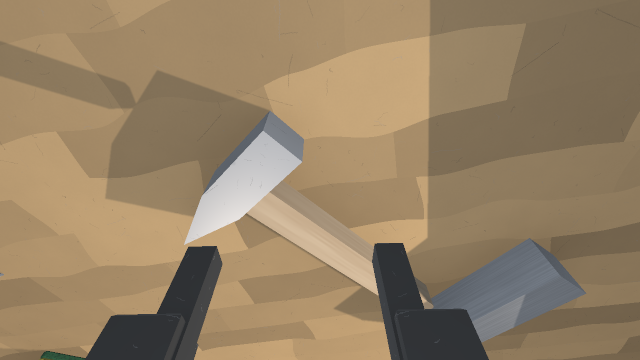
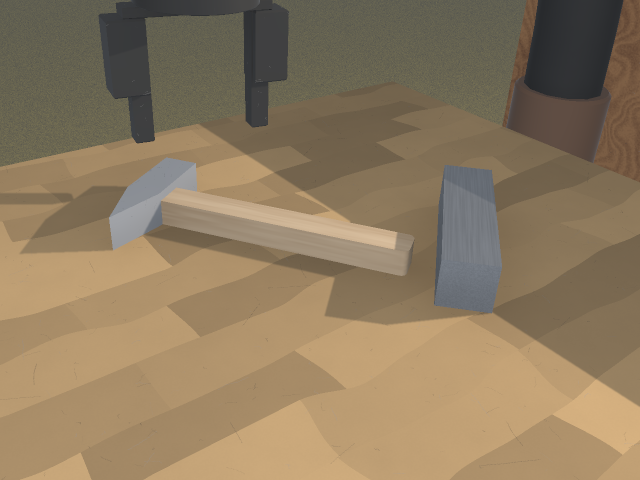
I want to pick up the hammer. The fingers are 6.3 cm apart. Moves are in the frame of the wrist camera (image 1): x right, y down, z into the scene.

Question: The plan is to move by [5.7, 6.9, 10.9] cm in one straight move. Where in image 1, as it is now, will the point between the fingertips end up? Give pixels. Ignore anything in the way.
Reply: [379, 303]

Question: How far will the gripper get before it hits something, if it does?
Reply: About 11.2 cm

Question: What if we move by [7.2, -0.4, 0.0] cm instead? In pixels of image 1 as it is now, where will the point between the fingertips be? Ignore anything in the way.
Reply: [470, 242]
